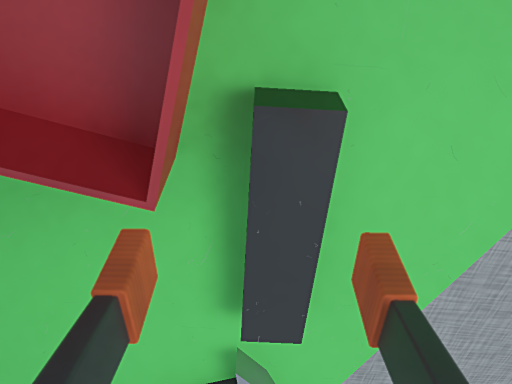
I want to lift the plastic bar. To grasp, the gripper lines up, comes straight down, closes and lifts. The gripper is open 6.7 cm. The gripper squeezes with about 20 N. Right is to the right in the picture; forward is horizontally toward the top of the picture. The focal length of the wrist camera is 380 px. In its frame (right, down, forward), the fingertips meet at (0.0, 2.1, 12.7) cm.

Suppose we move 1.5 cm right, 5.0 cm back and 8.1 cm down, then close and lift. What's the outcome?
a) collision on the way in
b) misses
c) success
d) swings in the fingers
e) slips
c

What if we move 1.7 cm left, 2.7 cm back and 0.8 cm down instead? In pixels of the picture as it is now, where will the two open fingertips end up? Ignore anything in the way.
(126, 290) and (297, 293)

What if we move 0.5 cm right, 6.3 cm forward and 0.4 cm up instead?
(133, 65) and (420, 70)
